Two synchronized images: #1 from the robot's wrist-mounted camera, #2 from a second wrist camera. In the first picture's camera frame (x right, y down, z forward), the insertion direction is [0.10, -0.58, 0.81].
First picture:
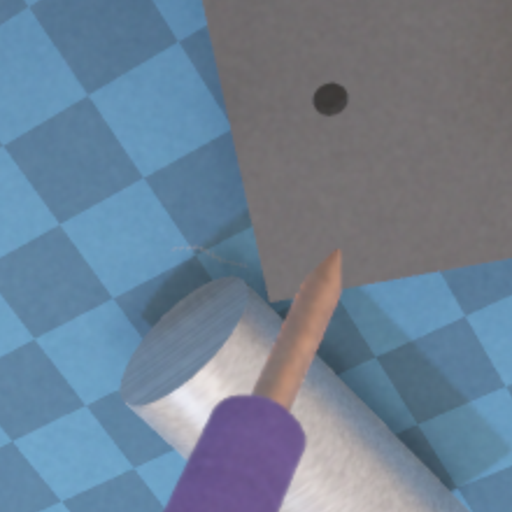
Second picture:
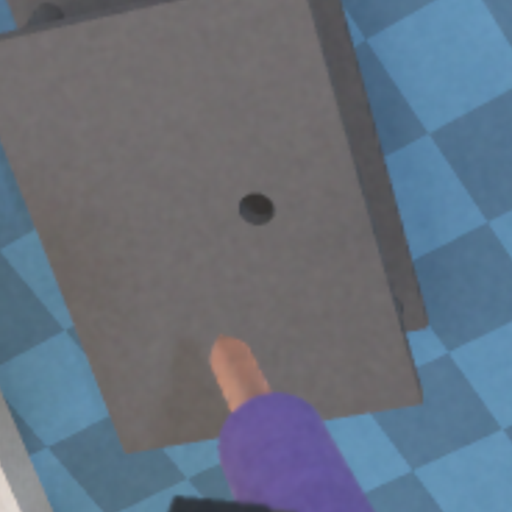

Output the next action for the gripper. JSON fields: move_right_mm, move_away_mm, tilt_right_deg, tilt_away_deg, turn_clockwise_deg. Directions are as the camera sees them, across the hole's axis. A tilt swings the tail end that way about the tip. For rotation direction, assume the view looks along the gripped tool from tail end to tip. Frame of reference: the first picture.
{"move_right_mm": 1.6, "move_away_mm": -3.7, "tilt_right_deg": 20, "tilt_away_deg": -9, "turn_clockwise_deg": 0}
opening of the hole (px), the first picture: (330, 99)
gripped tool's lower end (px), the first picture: (338, 251)
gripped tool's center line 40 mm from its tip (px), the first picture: (241, 466)
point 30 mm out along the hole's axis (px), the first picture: (342, 185)
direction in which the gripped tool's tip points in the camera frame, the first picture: [0.40, -0.70, 0.60]
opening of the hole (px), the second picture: (256, 209)
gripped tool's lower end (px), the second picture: (220, 337)
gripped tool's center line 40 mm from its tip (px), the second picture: (283, 466)
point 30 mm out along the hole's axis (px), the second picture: (228, 315)
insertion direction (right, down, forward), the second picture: [0.10, -0.51, 0.85]
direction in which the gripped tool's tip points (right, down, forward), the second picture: [-0.22, -0.31, 0.93]
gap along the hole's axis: 41.6 mm
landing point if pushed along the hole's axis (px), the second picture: (261, 186)
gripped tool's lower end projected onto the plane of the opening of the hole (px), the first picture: (323, 123)

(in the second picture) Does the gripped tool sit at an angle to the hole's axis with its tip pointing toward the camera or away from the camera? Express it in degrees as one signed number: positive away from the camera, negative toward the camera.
16.8
